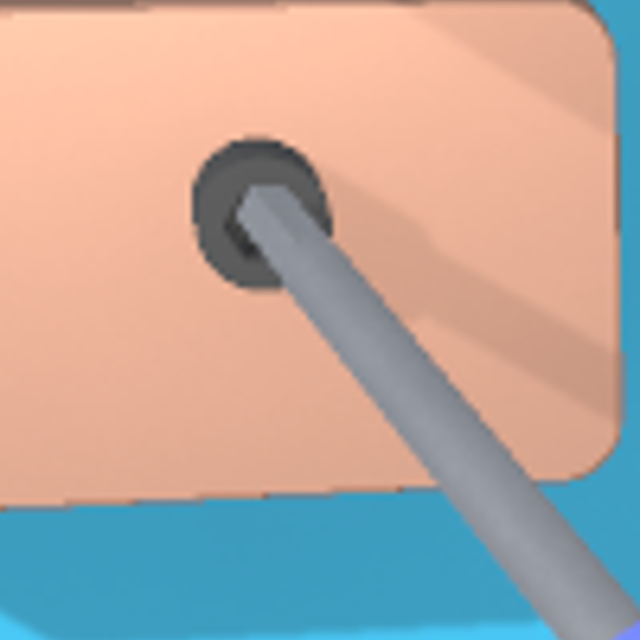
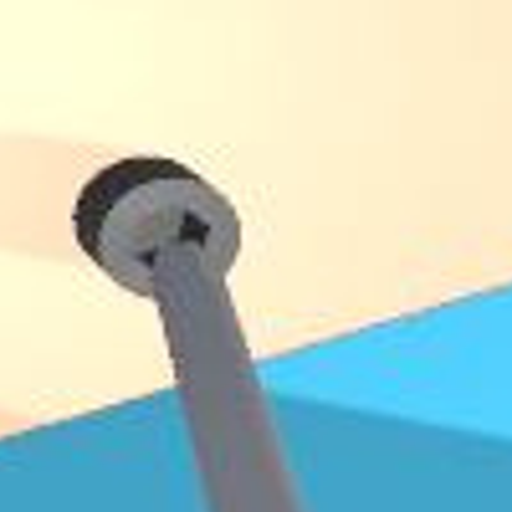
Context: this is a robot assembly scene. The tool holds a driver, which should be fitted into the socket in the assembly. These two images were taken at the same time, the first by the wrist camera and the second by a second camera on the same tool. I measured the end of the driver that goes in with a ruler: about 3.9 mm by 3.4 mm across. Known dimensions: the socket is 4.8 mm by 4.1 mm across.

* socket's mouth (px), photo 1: [263, 225]
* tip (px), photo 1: [267, 211]
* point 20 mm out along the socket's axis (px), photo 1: [284, 309]
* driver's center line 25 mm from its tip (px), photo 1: [388, 363]
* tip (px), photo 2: [183, 268]
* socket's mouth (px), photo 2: [169, 240]
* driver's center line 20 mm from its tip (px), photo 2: [210, 356]
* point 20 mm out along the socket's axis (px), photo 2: [284, 339]
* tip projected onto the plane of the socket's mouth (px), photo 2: [173, 259]
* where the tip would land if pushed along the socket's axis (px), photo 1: [265, 204]
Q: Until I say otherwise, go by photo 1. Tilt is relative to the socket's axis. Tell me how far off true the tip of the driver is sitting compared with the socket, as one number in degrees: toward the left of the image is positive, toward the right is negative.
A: 11°
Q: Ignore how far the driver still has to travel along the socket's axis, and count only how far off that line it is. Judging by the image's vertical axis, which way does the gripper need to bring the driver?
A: Down
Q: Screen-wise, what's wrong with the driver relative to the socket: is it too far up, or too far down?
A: It's too far up on the screen.
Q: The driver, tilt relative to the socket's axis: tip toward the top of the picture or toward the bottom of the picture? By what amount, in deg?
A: 7 degrees up
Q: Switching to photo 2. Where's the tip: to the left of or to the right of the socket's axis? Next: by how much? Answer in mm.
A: 0.4 mm right
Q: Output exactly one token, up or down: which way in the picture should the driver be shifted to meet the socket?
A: up
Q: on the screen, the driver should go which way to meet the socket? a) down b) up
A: b
